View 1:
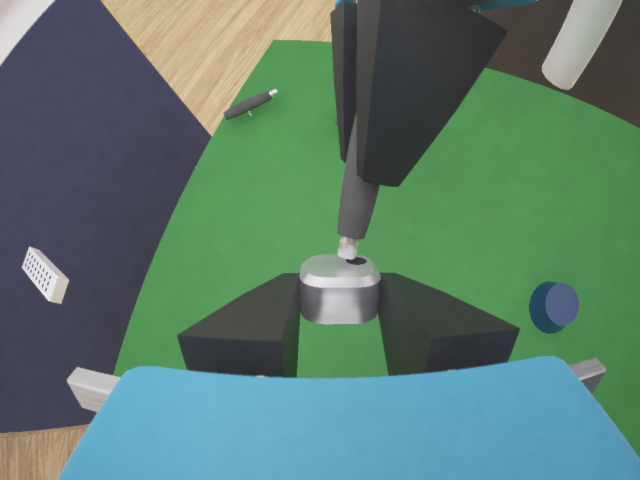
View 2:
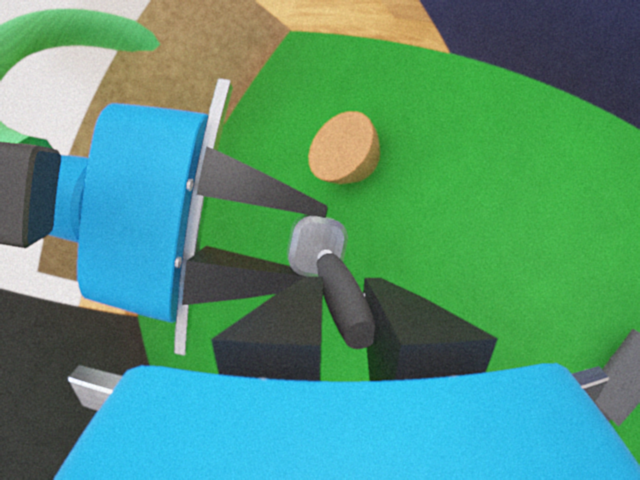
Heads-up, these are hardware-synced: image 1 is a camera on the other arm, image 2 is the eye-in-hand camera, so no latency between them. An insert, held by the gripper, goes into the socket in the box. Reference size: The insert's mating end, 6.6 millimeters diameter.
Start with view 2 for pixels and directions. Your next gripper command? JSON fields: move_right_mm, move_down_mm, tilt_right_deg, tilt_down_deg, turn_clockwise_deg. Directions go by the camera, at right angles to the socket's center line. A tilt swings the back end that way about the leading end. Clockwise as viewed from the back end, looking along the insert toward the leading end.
{"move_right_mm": 0.1, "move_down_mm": 3.7, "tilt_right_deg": 0, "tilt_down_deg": -10, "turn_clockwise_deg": 0}
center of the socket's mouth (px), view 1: (356, 260)
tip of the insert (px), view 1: (346, 255)
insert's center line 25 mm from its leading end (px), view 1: (360, 185)
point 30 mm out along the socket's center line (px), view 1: (359, 176)
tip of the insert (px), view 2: (325, 256)
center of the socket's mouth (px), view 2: (324, 263)
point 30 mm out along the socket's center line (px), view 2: (339, 282)
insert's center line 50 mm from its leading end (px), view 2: (353, 318)
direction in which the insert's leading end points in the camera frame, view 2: [-0.15, -0.32, 0.93]
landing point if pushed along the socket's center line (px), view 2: (324, 255)
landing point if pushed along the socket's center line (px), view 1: (346, 261)
